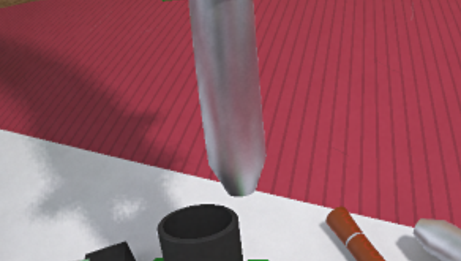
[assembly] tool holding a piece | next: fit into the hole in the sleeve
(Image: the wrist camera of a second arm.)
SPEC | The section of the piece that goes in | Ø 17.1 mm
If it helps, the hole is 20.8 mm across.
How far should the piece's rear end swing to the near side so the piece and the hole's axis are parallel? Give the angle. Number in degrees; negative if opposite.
-3

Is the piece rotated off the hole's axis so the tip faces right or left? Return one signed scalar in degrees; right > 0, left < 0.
2

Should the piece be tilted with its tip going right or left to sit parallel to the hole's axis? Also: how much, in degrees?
2 deg left

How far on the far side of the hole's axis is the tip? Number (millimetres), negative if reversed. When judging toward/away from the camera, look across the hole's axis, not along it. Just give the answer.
5.5
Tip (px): (241, 190)
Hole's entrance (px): (197, 221)
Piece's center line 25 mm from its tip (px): (231, 110)
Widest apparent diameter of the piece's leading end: 28 px
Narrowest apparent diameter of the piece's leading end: 13 px
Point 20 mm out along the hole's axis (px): (188, 156)
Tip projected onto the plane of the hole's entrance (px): (243, 207)
